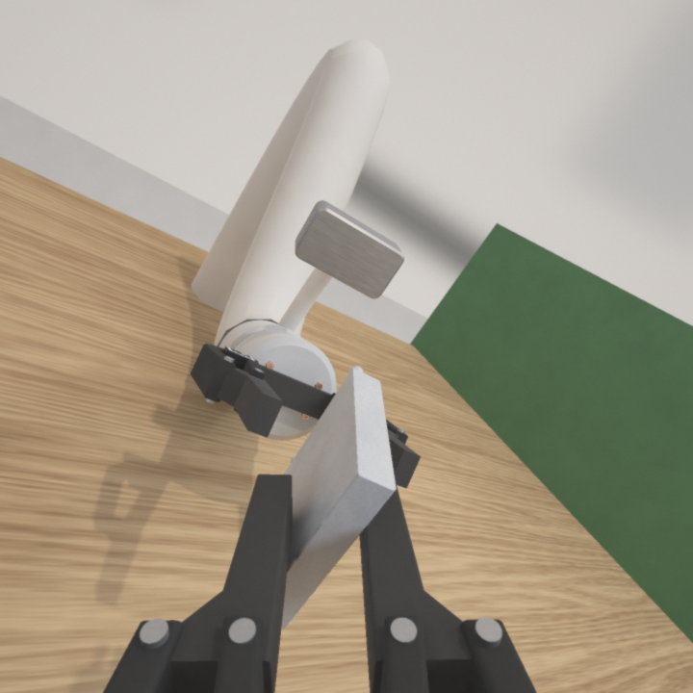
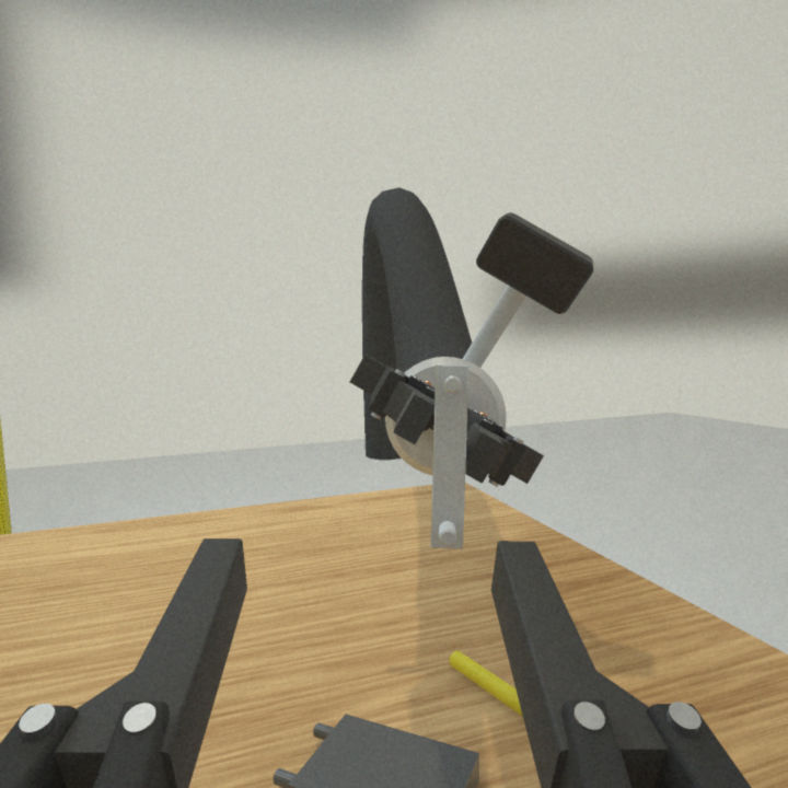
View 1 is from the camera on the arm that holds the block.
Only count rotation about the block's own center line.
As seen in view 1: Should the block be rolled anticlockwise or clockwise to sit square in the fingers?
anticlockwise
